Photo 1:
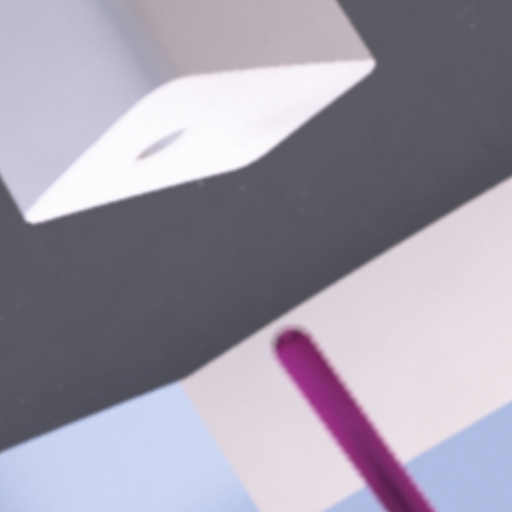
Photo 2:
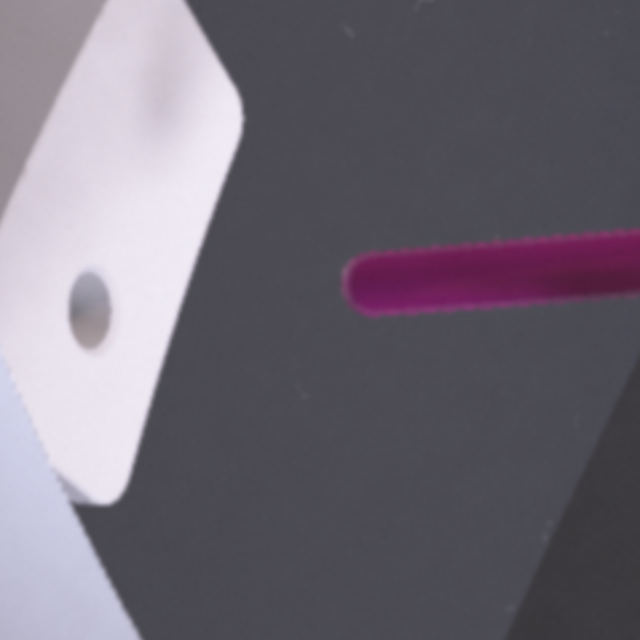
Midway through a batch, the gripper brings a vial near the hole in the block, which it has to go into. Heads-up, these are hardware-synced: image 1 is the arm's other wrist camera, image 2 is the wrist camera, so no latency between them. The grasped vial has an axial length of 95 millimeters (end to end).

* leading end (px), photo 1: (280, 328)
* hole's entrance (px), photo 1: (162, 148)
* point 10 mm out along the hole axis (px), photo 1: (189, 194)
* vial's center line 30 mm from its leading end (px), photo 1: (375, 463)
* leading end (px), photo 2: (345, 286)
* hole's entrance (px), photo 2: (95, 310)
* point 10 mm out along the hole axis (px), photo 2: (149, 311)
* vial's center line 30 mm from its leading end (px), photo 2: (555, 269)
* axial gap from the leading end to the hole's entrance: 0.0388 m
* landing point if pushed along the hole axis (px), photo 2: (115, 287)
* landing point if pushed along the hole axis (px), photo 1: (171, 151)
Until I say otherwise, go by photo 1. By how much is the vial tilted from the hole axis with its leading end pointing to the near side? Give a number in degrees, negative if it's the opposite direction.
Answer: -1
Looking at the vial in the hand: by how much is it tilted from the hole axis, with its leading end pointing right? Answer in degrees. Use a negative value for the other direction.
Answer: -4
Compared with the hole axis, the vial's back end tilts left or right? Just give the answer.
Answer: right
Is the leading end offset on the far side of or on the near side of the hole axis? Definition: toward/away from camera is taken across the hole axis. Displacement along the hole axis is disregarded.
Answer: far side
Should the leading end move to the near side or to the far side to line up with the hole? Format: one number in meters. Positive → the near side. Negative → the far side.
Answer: 0.0059
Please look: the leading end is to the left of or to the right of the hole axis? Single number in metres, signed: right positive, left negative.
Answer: 0.0012
